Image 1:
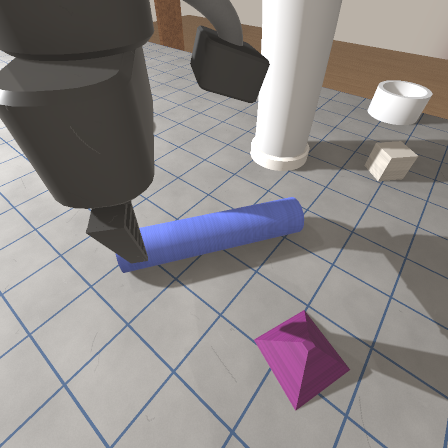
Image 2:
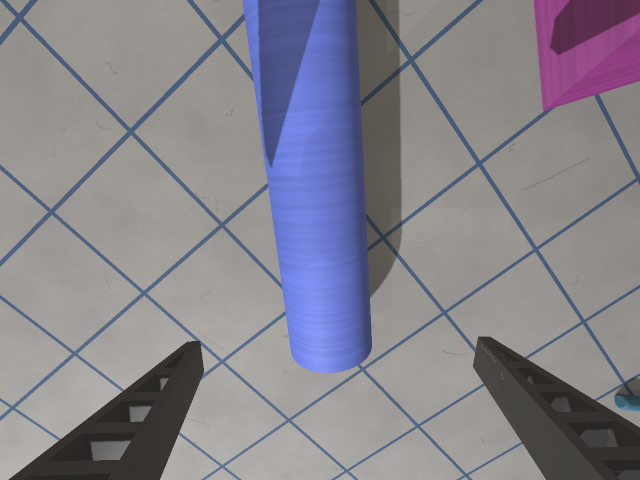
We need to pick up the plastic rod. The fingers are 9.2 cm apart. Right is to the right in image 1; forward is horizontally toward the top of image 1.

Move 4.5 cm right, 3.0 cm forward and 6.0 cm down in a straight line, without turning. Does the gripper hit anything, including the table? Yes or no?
No
